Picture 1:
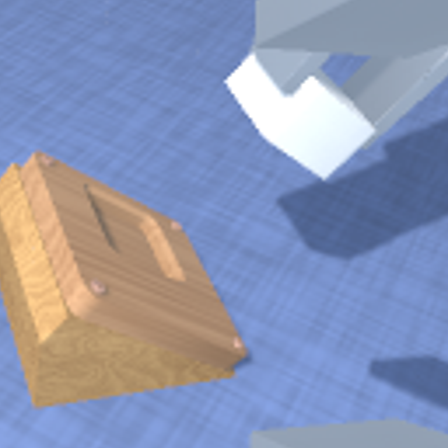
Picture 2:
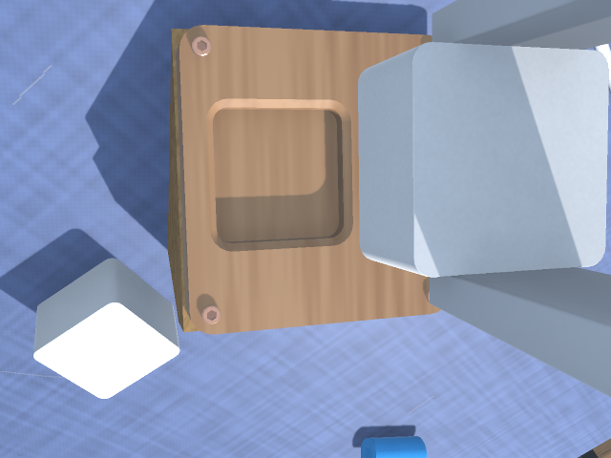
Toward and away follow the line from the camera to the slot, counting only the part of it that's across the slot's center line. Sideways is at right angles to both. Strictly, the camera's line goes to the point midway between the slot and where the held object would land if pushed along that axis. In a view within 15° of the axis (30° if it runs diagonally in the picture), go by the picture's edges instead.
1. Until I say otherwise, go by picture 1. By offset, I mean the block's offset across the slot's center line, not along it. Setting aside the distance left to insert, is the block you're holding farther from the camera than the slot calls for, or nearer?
Nearer
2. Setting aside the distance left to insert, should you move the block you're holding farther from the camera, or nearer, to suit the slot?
Farther
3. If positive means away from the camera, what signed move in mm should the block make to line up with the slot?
+9.5 mm
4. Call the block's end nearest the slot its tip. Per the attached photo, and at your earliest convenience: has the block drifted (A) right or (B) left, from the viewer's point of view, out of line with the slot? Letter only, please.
A
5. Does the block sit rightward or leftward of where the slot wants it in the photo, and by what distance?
Rightward, 10.3 mm
